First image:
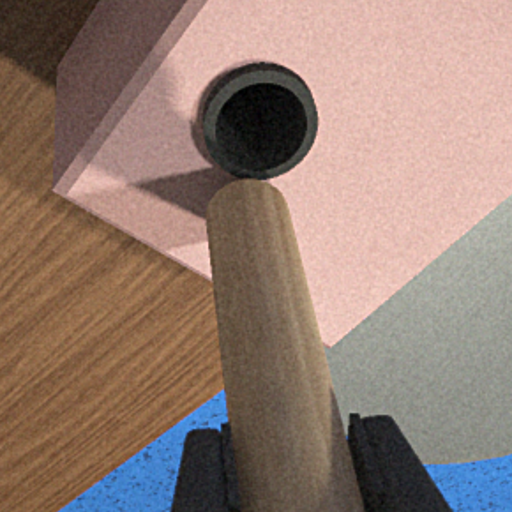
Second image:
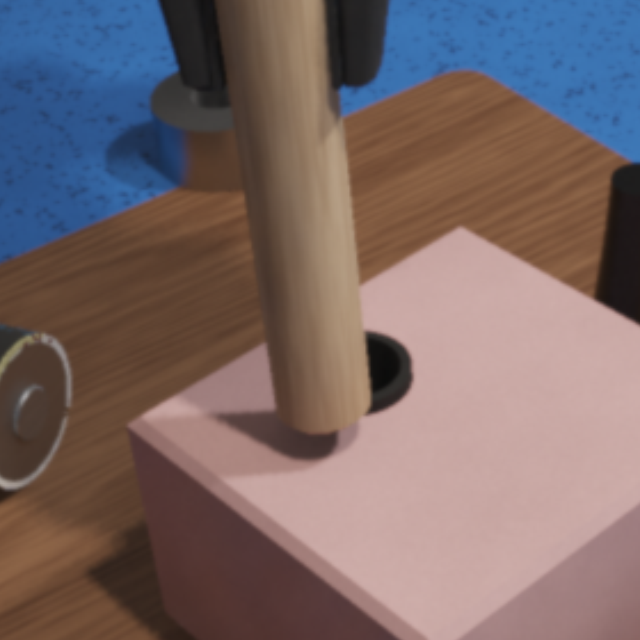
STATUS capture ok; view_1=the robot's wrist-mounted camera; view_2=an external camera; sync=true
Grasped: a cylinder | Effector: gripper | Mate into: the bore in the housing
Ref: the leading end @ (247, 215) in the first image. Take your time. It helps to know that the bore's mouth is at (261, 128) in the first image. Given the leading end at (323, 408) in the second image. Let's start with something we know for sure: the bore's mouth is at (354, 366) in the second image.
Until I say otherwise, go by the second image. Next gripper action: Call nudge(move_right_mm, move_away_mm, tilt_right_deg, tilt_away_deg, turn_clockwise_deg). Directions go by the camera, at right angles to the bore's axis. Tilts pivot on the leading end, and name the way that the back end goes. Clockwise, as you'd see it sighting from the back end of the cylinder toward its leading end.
nudge(5.8, 14.3, 1, -4, 0)
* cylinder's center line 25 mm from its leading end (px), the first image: (261, 297)
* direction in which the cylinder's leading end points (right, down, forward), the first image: [-0.11, -0.75, 0.66]
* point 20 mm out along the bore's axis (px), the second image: (347, 272)
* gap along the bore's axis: 3 mm
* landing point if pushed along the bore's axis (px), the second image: (325, 423)
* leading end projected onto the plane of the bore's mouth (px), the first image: (244, 204)
